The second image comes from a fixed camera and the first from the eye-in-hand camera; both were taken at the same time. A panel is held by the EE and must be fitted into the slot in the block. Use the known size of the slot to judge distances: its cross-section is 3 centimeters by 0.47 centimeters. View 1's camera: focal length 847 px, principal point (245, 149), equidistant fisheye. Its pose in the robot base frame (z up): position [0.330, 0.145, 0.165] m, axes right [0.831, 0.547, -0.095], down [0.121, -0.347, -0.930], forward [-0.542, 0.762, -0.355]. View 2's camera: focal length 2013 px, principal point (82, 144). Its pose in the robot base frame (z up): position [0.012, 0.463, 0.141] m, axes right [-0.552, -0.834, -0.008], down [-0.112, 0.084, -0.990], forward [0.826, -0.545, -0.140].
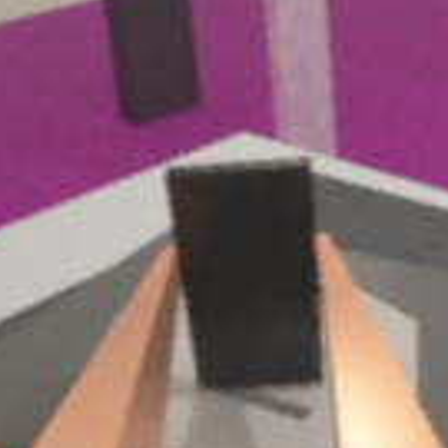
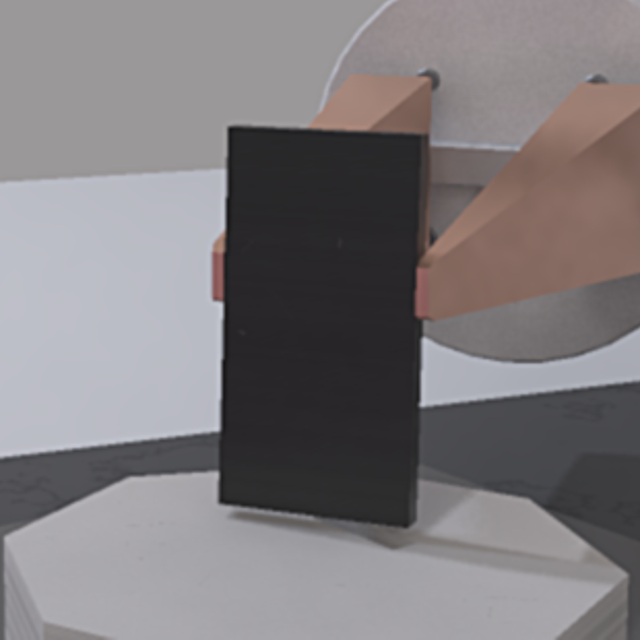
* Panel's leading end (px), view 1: (261, 382)
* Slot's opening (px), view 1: (253, 397)
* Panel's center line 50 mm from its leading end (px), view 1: (241, 197)
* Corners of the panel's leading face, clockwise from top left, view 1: (199, 379), (323, 371), (324, 383), (198, 391)
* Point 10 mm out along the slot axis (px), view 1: (249, 363)
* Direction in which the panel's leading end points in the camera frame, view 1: [0.09, 0.90, 0.43]
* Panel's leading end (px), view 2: (315, 513)
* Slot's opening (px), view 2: (336, 519)
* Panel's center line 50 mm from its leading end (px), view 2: (325, 178)
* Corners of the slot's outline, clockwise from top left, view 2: (261, 496), (285, 490), (416, 543), (392, 550)
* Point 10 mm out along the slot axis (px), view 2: (337, 454)
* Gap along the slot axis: 1.7 mm
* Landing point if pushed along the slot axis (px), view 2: (315, 524)
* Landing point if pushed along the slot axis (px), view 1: (262, 387)

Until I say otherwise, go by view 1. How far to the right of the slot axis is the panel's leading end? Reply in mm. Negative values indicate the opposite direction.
2.3

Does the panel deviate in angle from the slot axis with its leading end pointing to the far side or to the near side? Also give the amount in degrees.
Far side, 5°

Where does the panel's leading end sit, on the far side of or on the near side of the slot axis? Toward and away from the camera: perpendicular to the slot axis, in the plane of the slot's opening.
Far side

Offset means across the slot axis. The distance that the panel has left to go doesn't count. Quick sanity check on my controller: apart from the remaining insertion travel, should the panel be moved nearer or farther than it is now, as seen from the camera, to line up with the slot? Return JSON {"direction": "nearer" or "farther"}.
{"direction": "nearer"}

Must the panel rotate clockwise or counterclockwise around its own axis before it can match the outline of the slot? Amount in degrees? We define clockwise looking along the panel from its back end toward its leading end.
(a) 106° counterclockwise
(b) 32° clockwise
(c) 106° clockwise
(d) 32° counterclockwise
b

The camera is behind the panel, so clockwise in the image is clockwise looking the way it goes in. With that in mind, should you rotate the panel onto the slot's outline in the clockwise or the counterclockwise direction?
Rotate it in the clockwise direction.
